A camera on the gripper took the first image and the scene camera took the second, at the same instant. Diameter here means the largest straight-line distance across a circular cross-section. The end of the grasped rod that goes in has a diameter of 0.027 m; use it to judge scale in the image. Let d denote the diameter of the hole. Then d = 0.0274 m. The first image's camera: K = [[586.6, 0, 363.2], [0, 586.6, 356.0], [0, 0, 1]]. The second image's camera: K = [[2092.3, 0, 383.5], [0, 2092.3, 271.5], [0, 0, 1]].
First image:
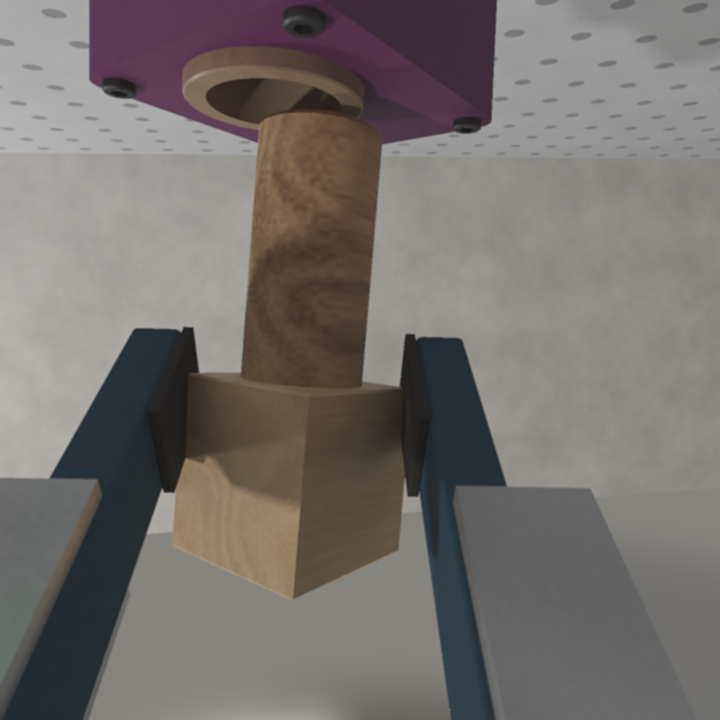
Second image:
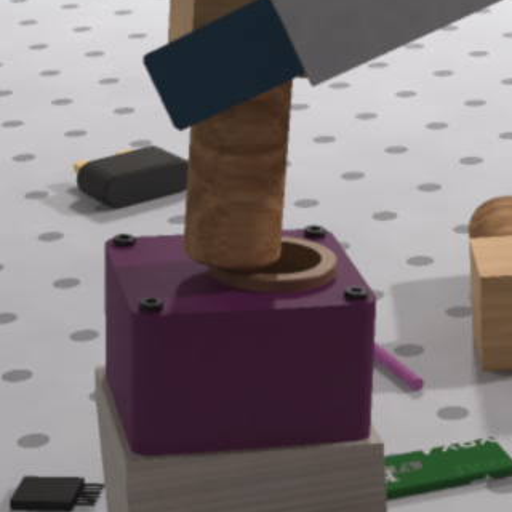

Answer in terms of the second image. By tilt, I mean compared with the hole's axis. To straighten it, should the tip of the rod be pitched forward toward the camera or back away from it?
The tip should be pitched back away from the camera.
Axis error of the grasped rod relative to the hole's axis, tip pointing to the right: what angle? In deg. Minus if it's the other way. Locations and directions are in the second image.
-3
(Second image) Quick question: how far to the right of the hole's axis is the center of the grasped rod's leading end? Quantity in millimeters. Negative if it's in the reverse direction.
-12
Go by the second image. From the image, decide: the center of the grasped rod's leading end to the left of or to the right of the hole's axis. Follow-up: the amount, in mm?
12 mm left
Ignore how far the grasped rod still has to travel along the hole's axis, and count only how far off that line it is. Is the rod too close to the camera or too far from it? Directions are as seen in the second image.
Too close
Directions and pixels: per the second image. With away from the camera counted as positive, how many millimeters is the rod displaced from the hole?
-5 mm
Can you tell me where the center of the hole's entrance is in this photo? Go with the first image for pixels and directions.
(274, 105)
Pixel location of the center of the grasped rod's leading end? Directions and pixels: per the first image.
(321, 130)
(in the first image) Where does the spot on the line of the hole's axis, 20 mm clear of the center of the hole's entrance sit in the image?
(272, 204)
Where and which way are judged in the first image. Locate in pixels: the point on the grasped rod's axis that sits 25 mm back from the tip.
(312, 245)
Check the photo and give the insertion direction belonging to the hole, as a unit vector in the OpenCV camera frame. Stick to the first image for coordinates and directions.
[0.03, -1.00, -0.07]
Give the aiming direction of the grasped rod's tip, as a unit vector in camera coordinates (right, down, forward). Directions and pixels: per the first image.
[0.08, -1.00, -0.04]
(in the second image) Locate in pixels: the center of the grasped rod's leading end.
(231, 255)
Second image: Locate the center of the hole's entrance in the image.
(273, 257)
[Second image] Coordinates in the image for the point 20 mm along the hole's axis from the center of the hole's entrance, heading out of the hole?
(274, 189)
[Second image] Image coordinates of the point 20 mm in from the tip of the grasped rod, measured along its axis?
(236, 186)
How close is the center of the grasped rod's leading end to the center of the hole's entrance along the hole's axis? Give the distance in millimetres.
2 mm
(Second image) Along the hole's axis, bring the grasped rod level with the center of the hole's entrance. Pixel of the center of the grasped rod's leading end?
(231, 262)
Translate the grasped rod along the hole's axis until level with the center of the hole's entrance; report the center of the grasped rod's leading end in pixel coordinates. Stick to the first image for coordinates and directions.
(322, 120)
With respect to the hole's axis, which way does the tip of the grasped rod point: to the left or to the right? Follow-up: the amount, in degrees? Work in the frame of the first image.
3° right
